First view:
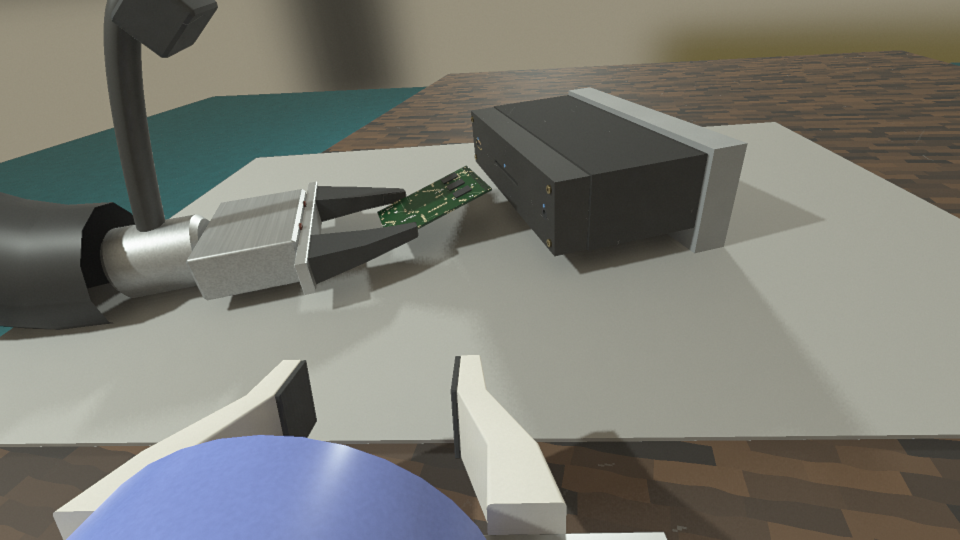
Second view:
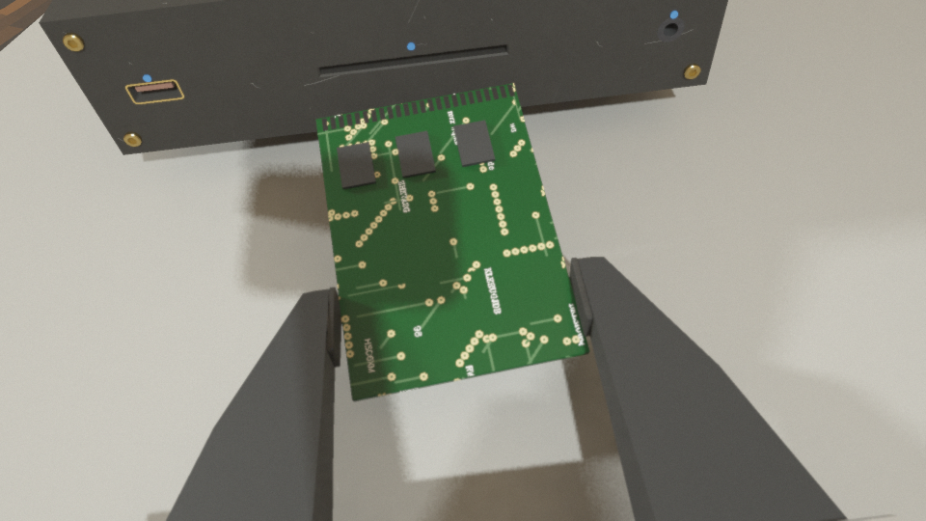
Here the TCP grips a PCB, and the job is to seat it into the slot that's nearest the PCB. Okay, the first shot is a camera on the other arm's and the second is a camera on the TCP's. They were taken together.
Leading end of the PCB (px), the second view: (415, 102)
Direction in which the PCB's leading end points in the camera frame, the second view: [-0.19, -0.90, 0.39]
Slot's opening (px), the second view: (413, 60)
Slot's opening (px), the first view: (505, 172)
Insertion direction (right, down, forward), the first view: [0.96, -0.21, 0.17]
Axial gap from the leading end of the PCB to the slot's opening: 0.018 m
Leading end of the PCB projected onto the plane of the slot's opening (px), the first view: (505, 172)
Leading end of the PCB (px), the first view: (478, 176)
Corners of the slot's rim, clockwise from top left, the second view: (318, 68), (506, 45), (507, 53), (320, 75)

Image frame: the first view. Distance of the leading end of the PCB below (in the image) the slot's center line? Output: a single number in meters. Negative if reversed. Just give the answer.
0.000
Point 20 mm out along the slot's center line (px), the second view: (417, 107)
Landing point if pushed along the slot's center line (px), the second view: (412, 60)
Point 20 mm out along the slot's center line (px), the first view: (475, 177)

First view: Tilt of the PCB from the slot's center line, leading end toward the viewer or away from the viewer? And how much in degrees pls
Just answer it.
Toward, 1°
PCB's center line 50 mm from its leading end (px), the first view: (410, 212)
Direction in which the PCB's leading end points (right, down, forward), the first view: [0.88, -0.48, 0.08]
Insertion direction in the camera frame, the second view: [-0.10, -0.77, 0.64]

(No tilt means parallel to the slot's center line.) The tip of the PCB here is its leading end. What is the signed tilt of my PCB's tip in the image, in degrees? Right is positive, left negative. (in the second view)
-6°
